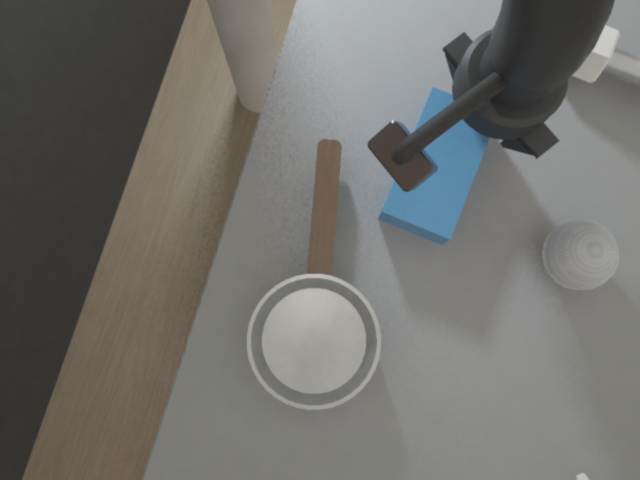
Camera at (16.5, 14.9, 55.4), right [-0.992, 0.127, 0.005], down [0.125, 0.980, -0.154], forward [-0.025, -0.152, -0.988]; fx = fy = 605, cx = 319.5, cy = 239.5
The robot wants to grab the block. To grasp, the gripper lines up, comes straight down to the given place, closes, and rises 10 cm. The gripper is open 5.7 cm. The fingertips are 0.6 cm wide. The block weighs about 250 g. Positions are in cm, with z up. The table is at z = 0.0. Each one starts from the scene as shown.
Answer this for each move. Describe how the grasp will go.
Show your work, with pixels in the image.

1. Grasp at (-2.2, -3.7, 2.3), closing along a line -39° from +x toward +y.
Open fingertips: (466, 89) and (520, 120)
Their height above the table: 2.3 cm
Way in: clear.
Between the pads: nothing. They close 0.6 cm to the side of it.
Answer: The fingers miss it, and close on air.

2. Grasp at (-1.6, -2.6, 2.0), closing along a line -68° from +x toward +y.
Open fingertips: (471, 93) and (504, 144)
Their height above the table: 2.0 cm
Way in: clear.
The fingers overlap it by 1.5 cm from their tips.
They meet a corner or a slope.
That's too steep for friction to hold.
Answer: It slips out as the fingers close.
